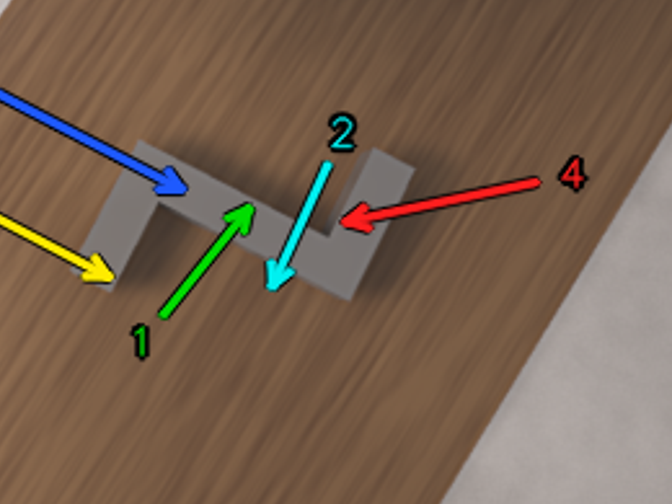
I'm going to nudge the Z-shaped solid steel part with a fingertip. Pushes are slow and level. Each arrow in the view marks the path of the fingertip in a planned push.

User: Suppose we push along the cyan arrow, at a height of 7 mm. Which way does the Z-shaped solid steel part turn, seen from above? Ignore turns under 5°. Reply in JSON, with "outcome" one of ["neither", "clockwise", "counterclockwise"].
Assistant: {"outcome": "clockwise"}
